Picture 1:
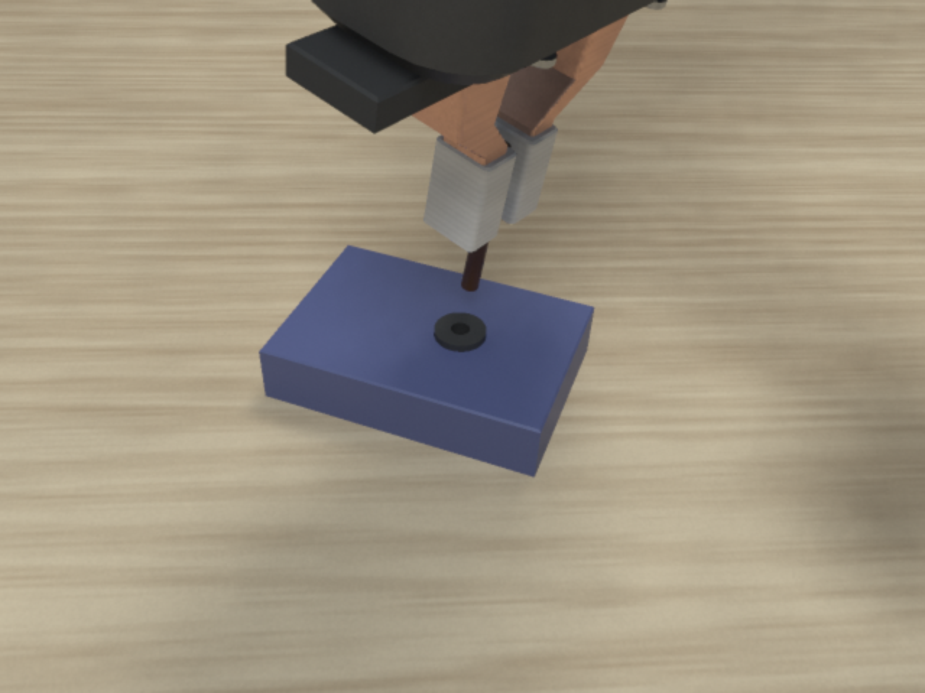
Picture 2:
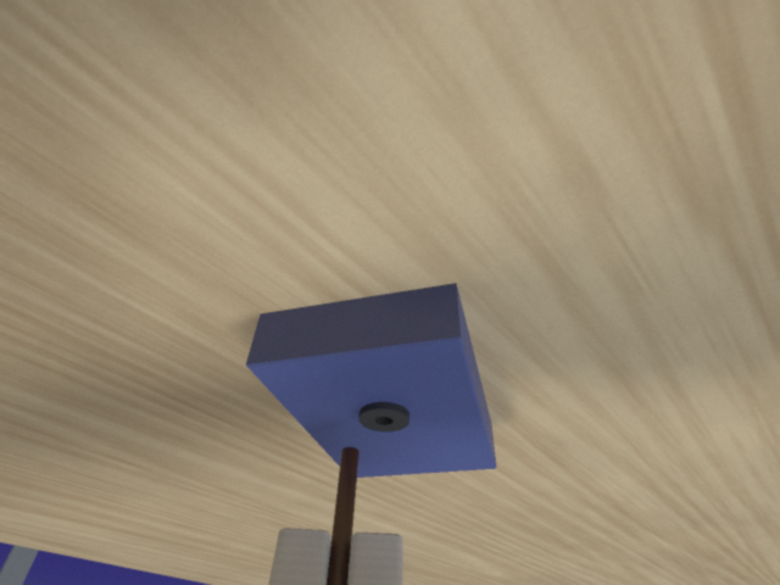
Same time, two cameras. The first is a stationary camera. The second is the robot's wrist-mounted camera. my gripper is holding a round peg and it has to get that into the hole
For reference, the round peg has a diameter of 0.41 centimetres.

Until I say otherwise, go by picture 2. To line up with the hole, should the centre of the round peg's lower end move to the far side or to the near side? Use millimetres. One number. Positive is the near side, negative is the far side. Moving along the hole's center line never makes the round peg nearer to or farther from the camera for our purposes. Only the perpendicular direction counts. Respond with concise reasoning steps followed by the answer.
Picture 2: leading end at (350, 451), hole at (384, 421)
Picture 1: leading end at (469, 285), hole at (460, 328)
Let g be the gap along the axis, d the offset away from picture 2's camera, and s the offset to the right in picture 2
s ≈ -7.3 mm
In picture 2 it looks 7.2 mm out along the axis: 0.9 g + 0.44 d + 0.02 s = 7.2
In picture 1 it looks 1.7 mm across the axis (right is positive): -0.79 d - 0.62 s = 1.7
Solving: g = 6.4 mm, d = 3.6 mm
=> 3.6
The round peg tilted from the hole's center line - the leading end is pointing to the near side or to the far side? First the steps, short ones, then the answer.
Leading end at (350, 451)
20 mm back along its center line: (341, 543)
If it were straight, that would be at (341, 548)
The difference has a component of 3.9 px to the near side
At about 1.25 px/mm, that's 3.9 / 1.25 = 3.1 mm
Its tail end leans asin(3.1 / 20) = 9° that way, so its leading end points to the far side
=> far side
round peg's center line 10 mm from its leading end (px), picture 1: (477, 252)
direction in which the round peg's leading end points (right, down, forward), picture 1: [-0.16, 0.66, 0.73]
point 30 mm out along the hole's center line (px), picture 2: (377, 567)
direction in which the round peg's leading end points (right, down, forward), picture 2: [0.02, -0.64, 0.77]
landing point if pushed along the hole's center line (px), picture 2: (352, 425)
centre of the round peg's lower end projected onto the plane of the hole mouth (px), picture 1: (468, 307)
